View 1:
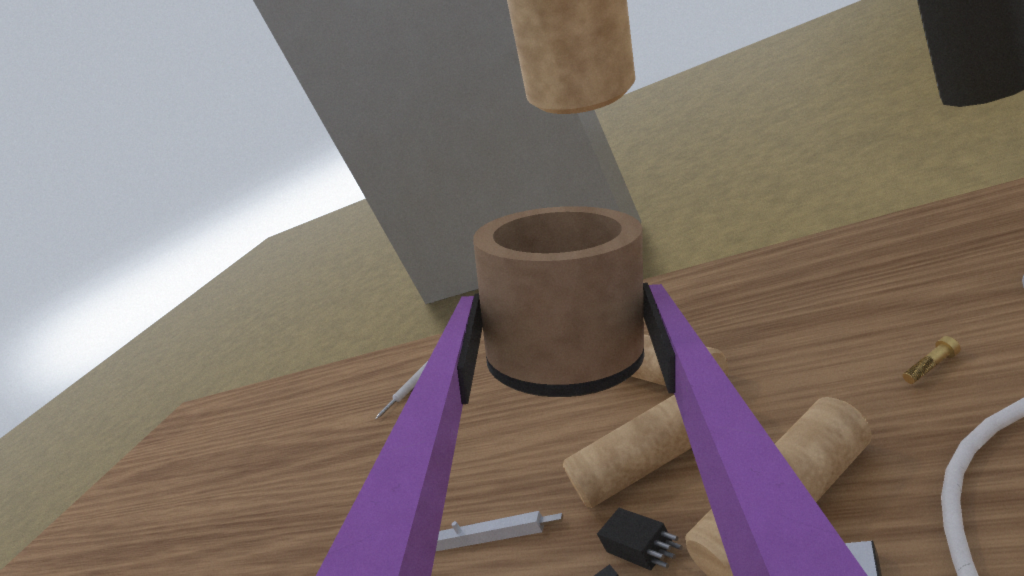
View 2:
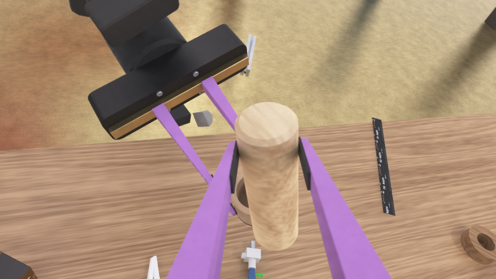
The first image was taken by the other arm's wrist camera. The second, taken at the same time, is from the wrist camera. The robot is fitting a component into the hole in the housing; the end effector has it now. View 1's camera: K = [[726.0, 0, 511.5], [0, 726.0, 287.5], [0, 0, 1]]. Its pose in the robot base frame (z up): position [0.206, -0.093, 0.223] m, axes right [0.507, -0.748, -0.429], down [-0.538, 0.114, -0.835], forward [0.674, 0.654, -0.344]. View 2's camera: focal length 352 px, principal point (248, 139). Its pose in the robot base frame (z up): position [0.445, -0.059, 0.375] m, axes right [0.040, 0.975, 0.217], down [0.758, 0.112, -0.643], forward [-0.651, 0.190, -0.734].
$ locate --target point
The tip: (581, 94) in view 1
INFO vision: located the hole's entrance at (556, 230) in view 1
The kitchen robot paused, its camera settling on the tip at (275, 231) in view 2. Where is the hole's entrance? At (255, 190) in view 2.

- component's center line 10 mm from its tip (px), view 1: (575, 52)
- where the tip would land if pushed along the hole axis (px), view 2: (276, 240)
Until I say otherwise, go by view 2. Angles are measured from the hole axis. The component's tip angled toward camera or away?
toward
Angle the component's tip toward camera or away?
away
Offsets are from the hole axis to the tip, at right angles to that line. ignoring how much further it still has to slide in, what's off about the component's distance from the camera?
it's too close
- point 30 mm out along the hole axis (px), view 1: (547, 77)
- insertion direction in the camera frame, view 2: [0.07, 0.49, 0.87]
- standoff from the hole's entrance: 21.6 mm
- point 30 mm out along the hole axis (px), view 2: (252, 172)
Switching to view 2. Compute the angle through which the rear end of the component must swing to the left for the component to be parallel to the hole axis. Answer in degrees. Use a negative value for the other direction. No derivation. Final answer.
-0.6
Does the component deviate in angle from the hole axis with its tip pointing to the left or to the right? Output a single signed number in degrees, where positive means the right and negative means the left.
0.6
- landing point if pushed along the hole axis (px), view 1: (585, 183)
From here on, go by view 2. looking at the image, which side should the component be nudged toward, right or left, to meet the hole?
left
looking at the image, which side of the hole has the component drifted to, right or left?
right
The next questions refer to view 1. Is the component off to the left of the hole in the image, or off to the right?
It's off to the right.
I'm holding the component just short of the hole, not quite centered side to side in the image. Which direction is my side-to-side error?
Rightward.
